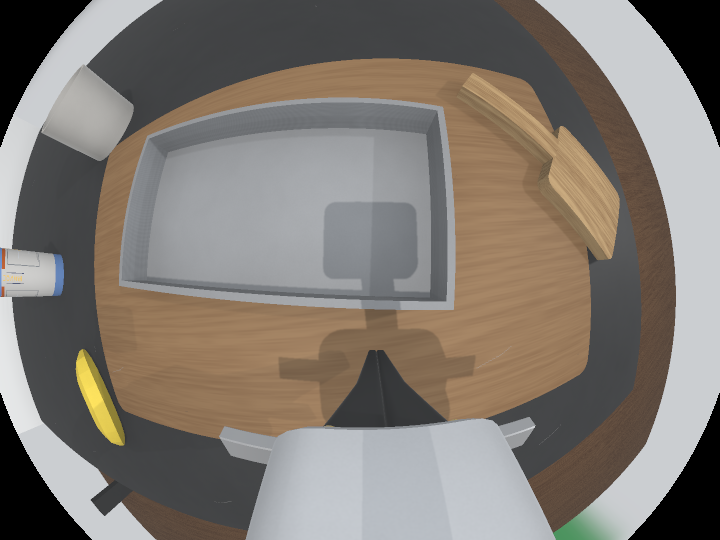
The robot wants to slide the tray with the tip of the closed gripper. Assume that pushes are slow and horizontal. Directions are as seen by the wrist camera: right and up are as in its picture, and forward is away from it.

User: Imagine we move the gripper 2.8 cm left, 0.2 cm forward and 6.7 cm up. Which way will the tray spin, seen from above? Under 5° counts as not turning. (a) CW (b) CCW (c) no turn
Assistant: b
